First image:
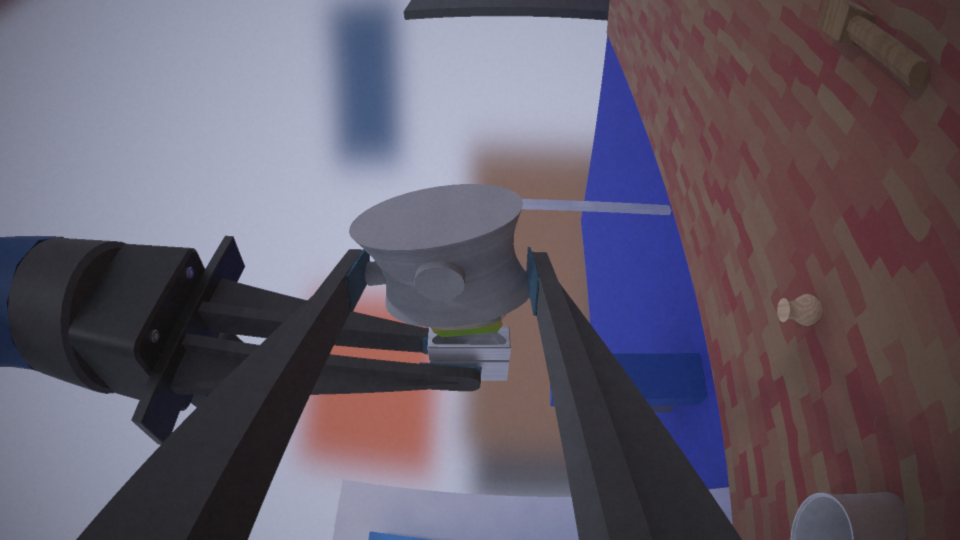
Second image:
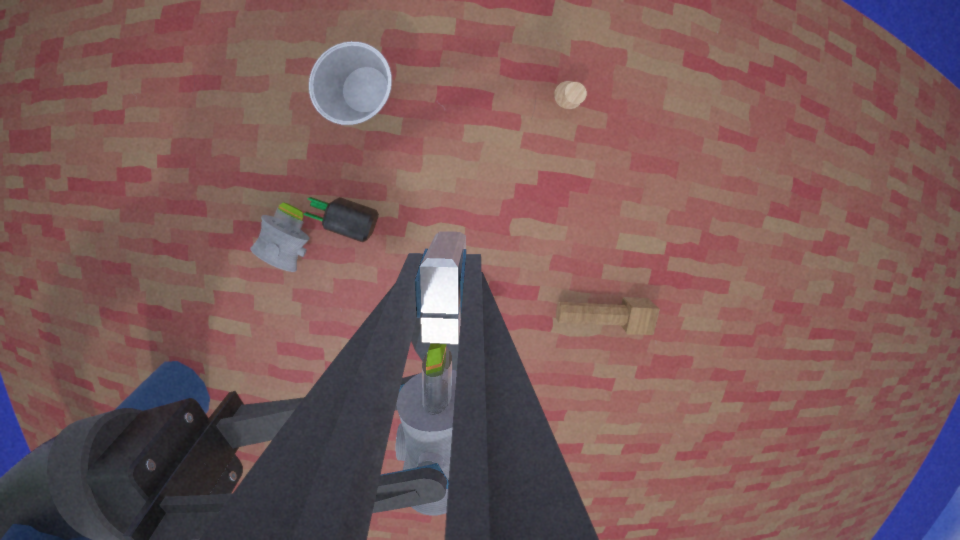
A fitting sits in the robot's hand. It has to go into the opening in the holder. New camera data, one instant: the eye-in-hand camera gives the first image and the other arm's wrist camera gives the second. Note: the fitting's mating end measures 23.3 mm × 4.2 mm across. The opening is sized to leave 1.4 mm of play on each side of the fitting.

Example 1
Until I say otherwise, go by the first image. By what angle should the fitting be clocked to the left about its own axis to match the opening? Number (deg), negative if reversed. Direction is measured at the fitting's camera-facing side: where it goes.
-1.1
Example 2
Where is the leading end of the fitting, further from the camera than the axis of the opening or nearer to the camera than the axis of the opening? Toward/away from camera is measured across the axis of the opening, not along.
Nearer
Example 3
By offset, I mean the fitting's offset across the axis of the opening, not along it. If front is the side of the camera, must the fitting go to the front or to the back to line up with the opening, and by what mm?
To the back, 3 mm.
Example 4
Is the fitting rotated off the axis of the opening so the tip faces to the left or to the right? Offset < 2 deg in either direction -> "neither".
Right
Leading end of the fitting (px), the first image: x=469, y=330
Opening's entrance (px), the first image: x=469, y=336
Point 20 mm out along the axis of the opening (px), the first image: x=469, y=299
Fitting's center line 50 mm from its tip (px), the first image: x=432, y=215
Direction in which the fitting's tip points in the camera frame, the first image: [0.17, 0.69, 0.70]
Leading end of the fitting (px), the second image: x=437, y=340
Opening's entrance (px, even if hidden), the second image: x=445, y=320
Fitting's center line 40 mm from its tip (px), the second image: x=437, y=449
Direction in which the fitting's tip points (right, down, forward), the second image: [0.03, -0.99, -0.17]
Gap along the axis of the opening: 0.007 m
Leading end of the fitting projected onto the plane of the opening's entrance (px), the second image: x=436, y=319
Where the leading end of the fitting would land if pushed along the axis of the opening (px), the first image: x=469, y=342
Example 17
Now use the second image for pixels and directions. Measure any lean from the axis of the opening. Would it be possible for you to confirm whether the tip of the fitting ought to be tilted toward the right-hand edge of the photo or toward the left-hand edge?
It ought to be tilted toward the left-hand edge.
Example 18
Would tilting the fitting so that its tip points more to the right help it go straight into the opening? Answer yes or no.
no
